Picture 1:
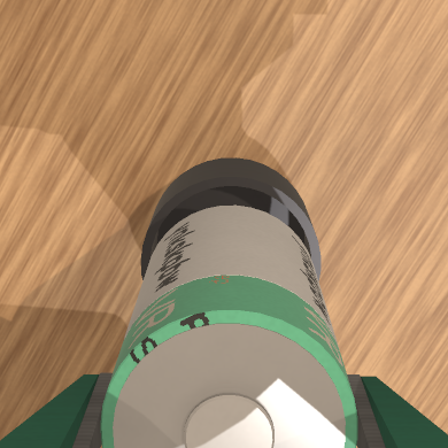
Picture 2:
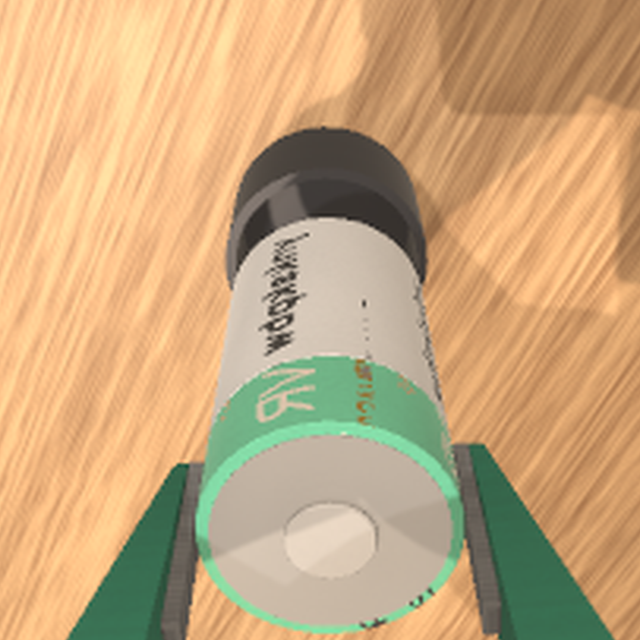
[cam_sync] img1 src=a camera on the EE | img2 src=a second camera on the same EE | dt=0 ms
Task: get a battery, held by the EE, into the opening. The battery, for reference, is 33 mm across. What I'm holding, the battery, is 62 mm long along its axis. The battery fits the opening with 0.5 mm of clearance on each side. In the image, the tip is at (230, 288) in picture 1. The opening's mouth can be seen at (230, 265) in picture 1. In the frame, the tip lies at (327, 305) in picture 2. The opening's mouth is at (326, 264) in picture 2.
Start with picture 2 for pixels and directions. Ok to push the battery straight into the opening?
Yes. It's lined up and straight, so guide it straight in.
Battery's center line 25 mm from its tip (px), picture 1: (230, 334)
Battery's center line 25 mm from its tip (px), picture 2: (328, 381)
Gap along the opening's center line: 16.3 mm
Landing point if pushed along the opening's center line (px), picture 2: (326, 265)
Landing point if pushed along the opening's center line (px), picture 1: (230, 265)

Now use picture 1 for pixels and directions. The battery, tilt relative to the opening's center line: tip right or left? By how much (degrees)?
0°

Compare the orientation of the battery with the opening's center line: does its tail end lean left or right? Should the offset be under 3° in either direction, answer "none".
none
